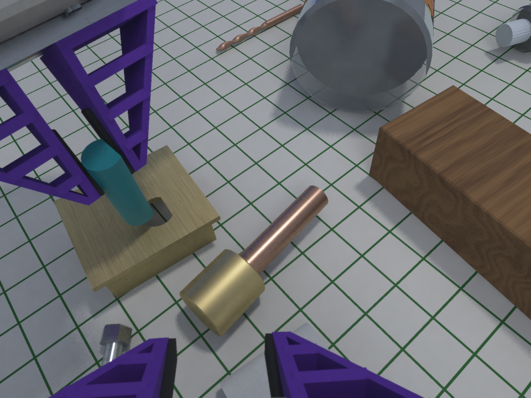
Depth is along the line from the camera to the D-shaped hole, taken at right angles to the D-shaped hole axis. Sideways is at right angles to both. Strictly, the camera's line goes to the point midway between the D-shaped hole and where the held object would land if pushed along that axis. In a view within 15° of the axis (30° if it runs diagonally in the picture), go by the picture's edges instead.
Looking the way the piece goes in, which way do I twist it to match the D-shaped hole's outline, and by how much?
Clockwise, 13°

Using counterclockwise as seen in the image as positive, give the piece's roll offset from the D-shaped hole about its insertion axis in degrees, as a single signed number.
13

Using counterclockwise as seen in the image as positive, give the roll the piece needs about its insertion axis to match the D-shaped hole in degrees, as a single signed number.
-13

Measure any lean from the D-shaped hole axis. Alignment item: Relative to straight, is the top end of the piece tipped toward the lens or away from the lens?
The top end is tipped 5° toward the lens.

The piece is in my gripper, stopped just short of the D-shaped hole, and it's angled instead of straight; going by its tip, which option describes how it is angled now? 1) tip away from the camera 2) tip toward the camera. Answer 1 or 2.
1

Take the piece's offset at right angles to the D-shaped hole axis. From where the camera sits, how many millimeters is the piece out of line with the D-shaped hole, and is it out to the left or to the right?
6 mm, to the left

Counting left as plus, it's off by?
6 mm

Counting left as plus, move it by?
-6 mm
